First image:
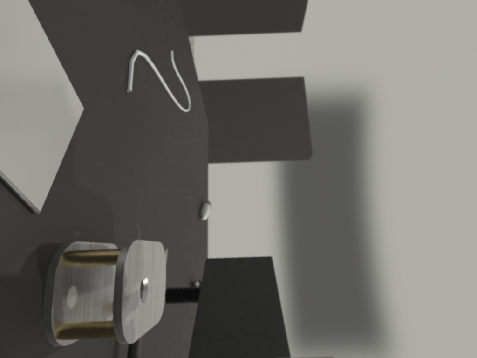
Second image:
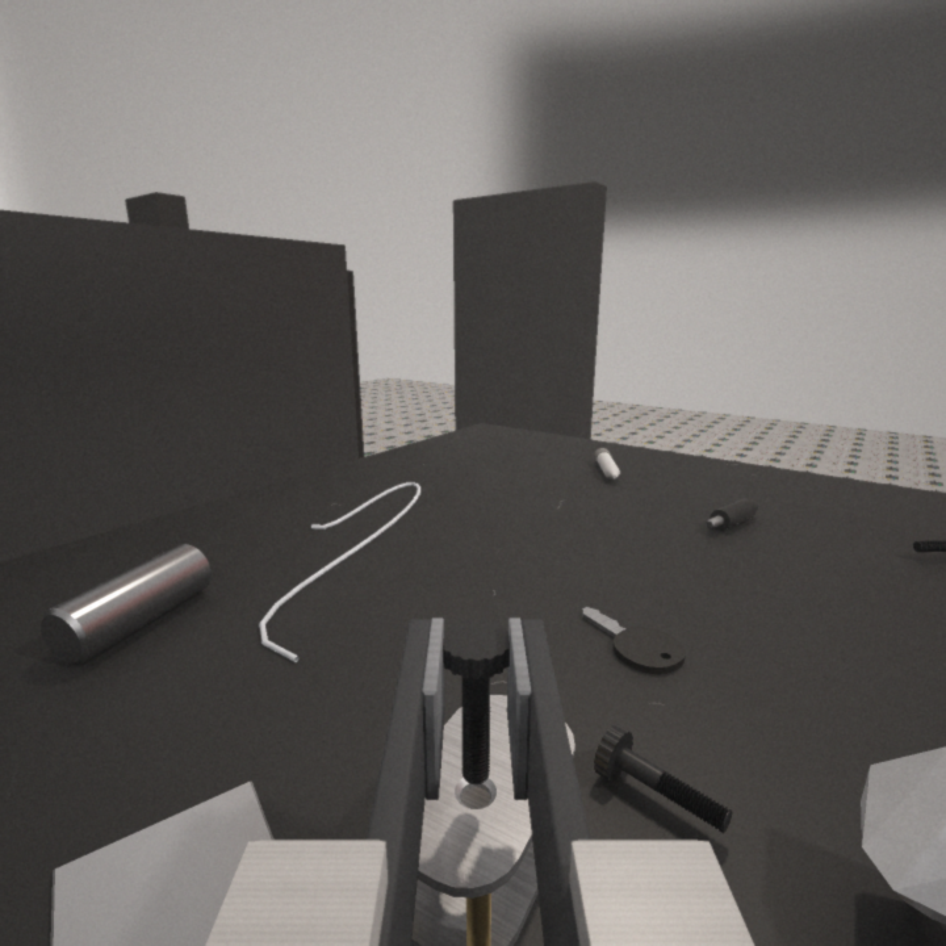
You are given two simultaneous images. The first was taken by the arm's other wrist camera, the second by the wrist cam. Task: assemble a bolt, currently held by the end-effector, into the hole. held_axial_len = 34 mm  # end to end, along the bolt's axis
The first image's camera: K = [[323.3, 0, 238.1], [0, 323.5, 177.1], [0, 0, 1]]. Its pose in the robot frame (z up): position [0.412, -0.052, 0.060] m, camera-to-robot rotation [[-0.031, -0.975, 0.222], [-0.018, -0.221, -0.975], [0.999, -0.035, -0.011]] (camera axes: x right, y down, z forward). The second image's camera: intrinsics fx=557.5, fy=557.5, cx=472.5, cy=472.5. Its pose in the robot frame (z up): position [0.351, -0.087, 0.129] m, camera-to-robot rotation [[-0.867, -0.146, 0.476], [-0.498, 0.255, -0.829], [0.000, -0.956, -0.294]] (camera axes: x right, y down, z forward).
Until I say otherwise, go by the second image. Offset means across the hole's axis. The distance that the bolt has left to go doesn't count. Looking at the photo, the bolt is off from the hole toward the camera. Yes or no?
Yes

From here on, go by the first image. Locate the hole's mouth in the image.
(144, 289)

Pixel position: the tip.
(166, 295)

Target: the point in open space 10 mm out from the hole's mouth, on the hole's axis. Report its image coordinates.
(172, 288)

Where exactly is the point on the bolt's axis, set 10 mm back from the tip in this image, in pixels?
(195, 294)

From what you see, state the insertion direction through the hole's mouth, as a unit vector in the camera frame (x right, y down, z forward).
[-1.00, 0.03, 0.01]

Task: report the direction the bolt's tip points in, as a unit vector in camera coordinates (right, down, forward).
[-1.00, 0.03, 0.01]

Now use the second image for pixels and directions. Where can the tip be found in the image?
(475, 774)

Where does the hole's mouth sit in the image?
(475, 791)

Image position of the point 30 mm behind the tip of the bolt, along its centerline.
(476, 653)

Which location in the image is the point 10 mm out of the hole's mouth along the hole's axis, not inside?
(475, 755)

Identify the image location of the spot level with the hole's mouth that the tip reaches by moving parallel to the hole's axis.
(475, 806)

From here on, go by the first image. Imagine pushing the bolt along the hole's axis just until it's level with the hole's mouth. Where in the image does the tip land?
(140, 296)

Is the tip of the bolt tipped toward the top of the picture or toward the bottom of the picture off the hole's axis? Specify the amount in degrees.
0°

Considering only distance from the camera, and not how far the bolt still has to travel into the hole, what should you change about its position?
Move it farther from the camera

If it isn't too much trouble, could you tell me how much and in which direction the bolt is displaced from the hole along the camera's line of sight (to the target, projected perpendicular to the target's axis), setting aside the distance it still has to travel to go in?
3 mm toward the camera
